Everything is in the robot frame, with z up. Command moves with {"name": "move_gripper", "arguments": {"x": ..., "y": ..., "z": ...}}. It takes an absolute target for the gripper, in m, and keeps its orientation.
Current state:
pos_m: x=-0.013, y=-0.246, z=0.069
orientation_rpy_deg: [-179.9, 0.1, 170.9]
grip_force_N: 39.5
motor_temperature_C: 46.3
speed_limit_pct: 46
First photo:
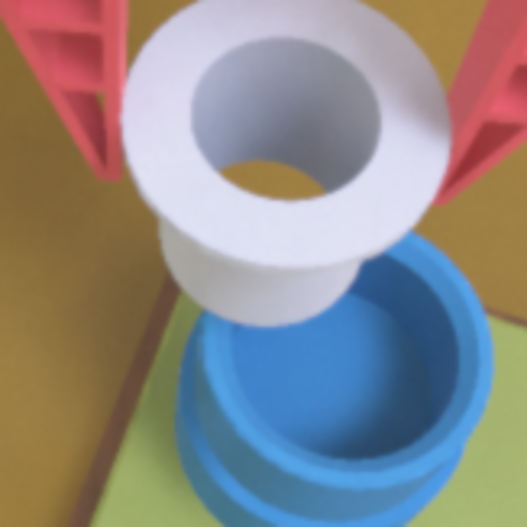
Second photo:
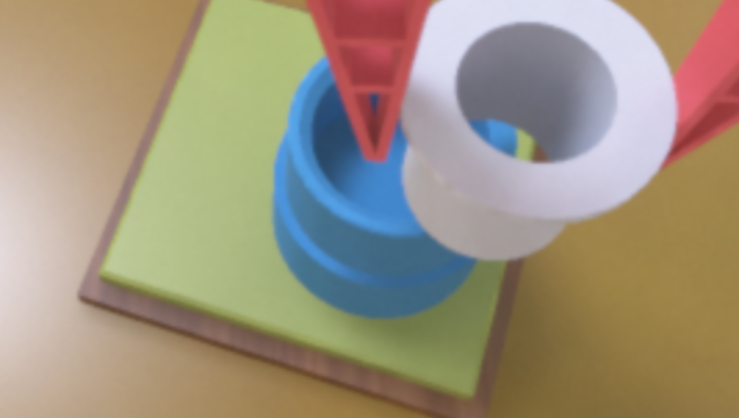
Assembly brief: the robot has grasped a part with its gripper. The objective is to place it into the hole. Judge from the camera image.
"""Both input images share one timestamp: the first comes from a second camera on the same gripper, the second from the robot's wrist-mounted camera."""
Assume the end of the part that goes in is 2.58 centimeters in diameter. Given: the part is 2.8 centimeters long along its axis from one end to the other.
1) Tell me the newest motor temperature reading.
46.3 C
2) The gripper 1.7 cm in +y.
{"name": "move_gripper", "arguments": {"x": -0.013, "y": -0.229, "z": 0.069}}
